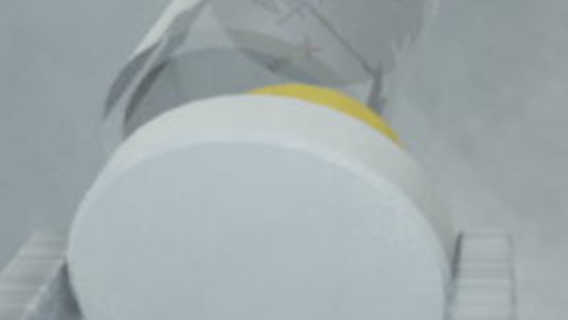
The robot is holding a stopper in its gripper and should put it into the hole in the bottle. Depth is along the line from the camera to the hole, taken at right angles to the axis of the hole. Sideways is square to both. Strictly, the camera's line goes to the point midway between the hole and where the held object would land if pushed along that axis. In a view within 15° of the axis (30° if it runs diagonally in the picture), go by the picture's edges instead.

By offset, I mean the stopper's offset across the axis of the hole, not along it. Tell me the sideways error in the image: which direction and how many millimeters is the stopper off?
Right, 9.7 mm
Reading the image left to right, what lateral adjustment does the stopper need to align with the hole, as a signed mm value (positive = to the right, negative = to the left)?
-9.7 mm
